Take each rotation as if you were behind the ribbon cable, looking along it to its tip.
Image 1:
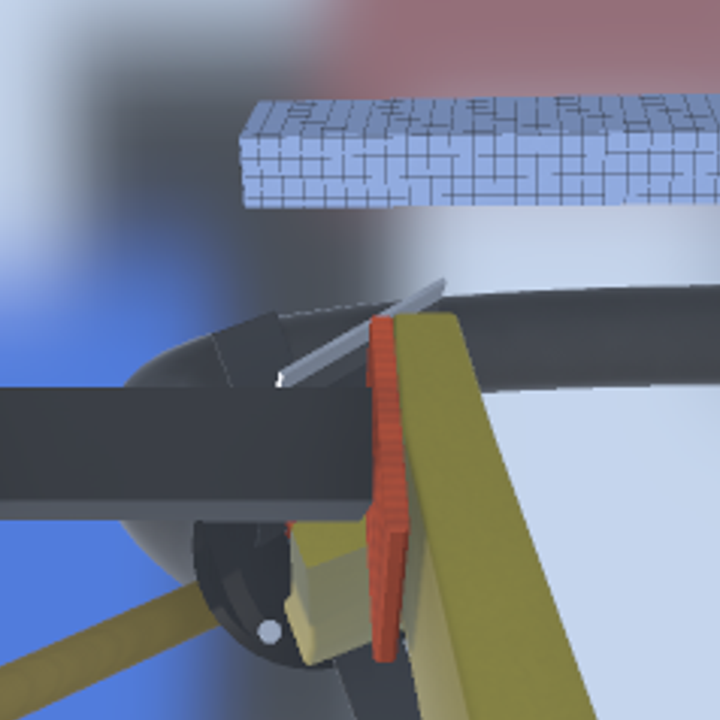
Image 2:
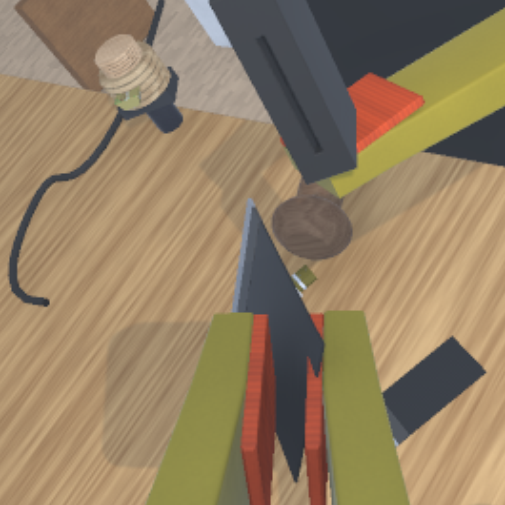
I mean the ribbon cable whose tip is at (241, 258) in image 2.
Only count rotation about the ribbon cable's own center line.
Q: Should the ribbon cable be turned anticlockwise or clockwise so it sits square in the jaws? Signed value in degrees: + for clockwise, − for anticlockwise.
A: -12

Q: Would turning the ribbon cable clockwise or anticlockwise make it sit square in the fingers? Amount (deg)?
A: 12 degrees anticlockwise
